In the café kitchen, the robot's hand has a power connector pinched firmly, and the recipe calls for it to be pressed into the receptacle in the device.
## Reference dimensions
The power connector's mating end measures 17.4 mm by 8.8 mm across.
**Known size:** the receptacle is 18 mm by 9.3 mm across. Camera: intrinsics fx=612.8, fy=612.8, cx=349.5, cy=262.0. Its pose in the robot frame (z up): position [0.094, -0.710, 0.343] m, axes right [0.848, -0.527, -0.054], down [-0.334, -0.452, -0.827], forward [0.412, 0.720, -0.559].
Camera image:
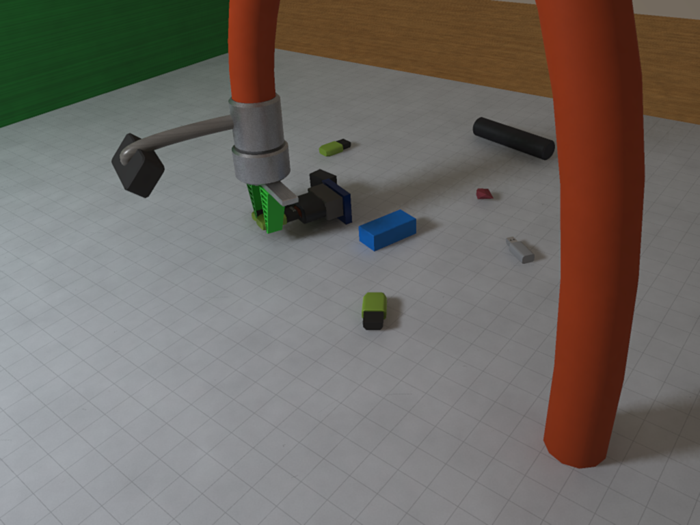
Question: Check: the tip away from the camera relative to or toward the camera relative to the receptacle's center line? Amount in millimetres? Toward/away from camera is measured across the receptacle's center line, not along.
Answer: Can't tell exactly from this view: probably between 5.0 mm toward and 8.0 mm away. I'd look again from closer, or from another side.
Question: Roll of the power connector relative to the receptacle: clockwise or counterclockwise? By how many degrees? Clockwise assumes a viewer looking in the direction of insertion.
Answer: Unclear from this view: probably between 10.0° clockwise and 19.0° counterclockwise. A closer look or another angle would help.
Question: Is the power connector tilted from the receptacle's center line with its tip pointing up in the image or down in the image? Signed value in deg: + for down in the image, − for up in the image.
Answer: -0.1
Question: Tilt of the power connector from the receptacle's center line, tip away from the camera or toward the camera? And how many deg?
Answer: away, 0.1°
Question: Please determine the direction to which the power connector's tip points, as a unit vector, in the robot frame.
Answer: [1.00, 0.00, 0.00]
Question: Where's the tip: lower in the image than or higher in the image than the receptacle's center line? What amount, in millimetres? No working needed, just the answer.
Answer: lower, 0.1 mm
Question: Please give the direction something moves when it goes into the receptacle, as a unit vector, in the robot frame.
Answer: [1.00, 0.00, 0.00]
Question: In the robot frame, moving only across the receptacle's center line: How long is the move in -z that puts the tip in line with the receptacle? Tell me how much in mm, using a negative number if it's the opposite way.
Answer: -0.2
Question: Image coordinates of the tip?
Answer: (295, 211)
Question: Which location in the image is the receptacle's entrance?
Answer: (297, 210)
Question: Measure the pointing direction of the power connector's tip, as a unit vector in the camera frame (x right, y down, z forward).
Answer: [0.85, -0.33, 0.41]
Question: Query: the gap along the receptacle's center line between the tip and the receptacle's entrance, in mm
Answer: 3.4 mm
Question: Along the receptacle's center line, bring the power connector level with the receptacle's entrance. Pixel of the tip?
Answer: (297, 211)
